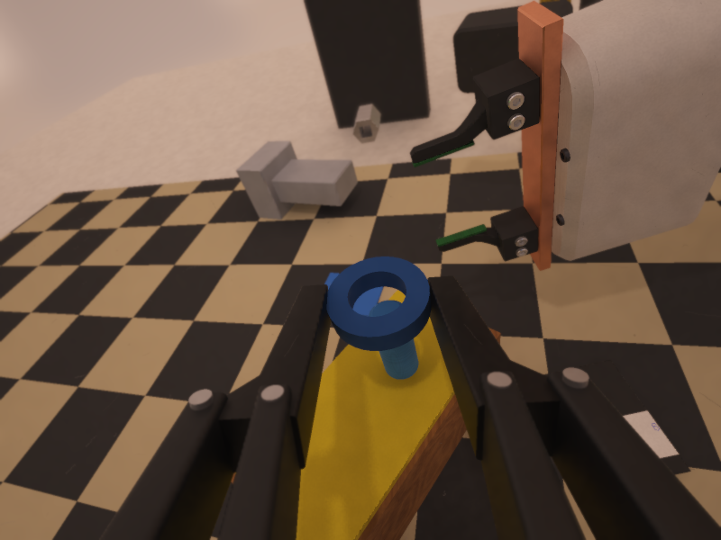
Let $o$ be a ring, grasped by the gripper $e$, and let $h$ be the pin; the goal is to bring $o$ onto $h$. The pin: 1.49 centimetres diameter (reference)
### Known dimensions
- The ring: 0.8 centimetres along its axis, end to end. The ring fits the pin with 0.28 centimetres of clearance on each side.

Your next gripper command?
It's lined up and straight, so guide it straight on.
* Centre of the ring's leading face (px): (380, 308)
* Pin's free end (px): (386, 311)
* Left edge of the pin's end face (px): (372, 315)
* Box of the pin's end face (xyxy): [372, 300, 401, 323]
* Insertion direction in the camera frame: [0.22, 0.71, 0.66]
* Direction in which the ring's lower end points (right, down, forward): [0.19, 0.71, 0.68]
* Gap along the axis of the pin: 4.2 mm
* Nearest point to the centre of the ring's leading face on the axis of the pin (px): (384, 304)
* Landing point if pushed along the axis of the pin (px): (382, 315)
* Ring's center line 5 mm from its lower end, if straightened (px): (377, 298)
